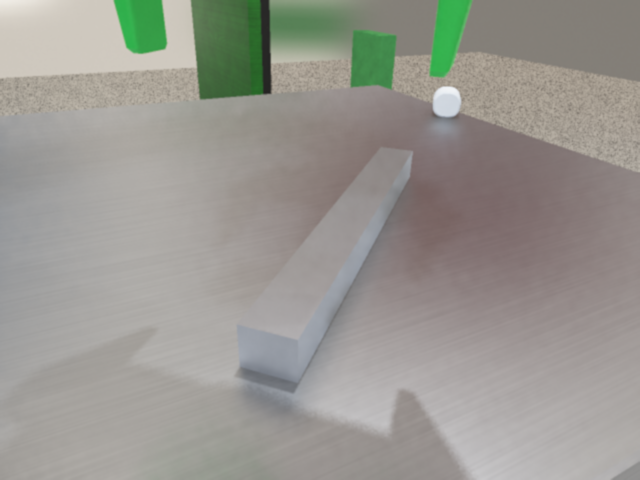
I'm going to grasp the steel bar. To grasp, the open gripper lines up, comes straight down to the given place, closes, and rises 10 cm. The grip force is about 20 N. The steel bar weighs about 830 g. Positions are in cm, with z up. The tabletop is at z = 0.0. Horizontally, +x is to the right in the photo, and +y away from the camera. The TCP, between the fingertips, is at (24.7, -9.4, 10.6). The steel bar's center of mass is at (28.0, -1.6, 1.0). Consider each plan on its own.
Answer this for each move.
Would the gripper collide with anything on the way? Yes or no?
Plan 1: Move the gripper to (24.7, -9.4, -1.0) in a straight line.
Yes
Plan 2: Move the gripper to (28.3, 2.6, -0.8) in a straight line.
Yes
